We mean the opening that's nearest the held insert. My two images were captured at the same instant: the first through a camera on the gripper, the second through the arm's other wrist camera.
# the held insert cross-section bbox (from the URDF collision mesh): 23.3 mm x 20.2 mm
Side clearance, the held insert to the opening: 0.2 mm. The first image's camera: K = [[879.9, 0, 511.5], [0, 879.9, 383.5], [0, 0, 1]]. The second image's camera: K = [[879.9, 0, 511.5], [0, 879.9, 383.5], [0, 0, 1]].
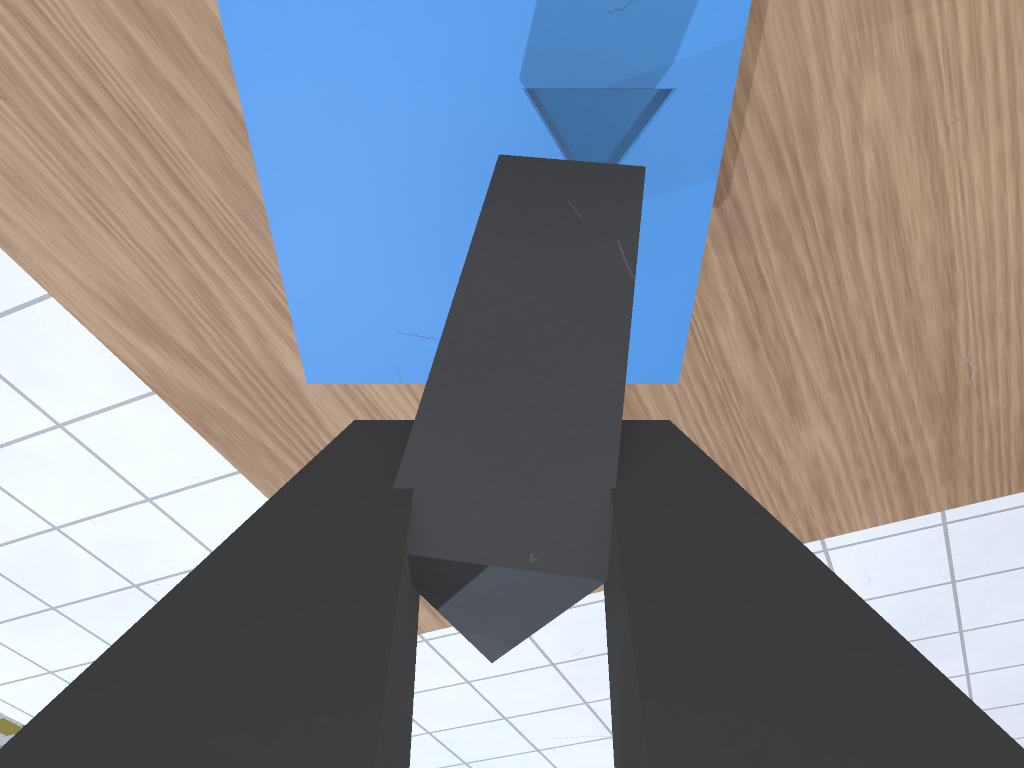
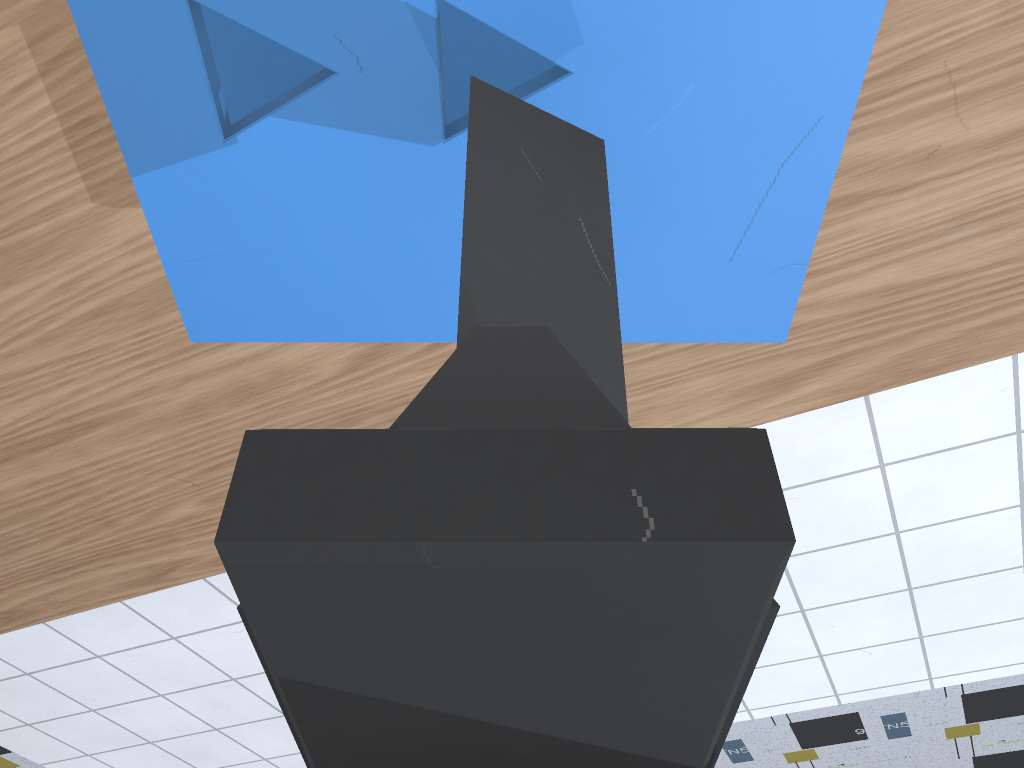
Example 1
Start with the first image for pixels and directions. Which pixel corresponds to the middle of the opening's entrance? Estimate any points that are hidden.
(596, 128)
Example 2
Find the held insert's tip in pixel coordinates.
(569, 196)
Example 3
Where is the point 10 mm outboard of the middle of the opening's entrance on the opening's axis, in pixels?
(601, 160)
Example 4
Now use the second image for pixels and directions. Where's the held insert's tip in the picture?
(517, 140)
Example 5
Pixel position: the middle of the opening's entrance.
(483, 73)
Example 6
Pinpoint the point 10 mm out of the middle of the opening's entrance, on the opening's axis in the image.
(481, 104)
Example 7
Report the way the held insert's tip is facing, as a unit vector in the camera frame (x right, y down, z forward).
[0.00, -0.81, 0.58]
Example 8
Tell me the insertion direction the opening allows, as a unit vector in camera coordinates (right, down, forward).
[0.01, -0.71, 0.70]
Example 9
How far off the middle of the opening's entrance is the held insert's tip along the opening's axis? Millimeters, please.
12.1 mm
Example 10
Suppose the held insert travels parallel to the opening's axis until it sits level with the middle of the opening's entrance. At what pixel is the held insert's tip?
(517, 101)
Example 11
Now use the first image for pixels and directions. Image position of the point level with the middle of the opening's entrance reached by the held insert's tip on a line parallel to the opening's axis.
(566, 157)
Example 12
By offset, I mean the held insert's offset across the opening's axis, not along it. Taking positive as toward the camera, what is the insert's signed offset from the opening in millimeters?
-4.6 mm
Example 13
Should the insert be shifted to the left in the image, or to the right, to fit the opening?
It should be shifted to the right.
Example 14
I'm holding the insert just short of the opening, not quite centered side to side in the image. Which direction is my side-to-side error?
Leftward.
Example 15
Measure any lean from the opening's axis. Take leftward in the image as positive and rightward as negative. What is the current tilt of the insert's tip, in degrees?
-9°
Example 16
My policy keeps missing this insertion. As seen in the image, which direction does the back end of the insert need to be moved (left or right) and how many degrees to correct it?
Right, 9 degrees
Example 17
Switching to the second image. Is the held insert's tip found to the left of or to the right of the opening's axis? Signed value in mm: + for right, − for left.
5.6
